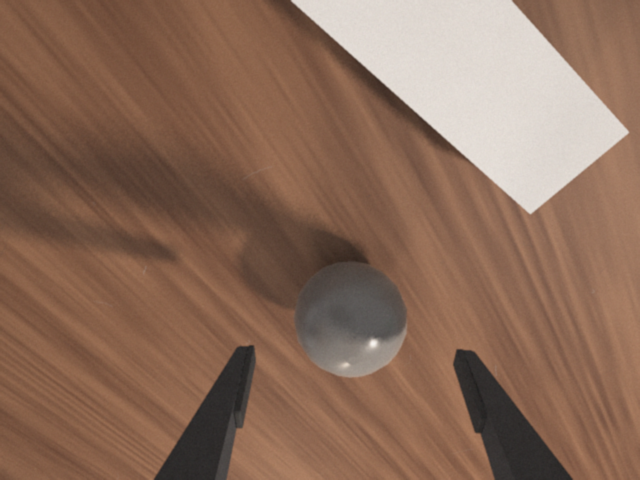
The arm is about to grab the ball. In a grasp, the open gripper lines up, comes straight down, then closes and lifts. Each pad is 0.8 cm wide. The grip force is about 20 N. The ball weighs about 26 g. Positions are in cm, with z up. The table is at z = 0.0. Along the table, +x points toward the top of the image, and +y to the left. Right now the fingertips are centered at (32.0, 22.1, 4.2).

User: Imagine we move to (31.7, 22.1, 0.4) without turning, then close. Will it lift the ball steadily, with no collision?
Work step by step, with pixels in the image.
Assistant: Open fingertips: (269, 290) and (430, 292)
Their height above the table: 0.4 cm
Way in: clear.
The fingers overlap it by 3.9 cm from their tips.
Width at the pads: 4.3 cm
Once gripped, the pads press on it head-on.
Weight: about 26 g
Center of mass: (350, 317), 0.0 cm horizontally from the middle of where it's gripped
The pads can hold that.
Answer: Yes.
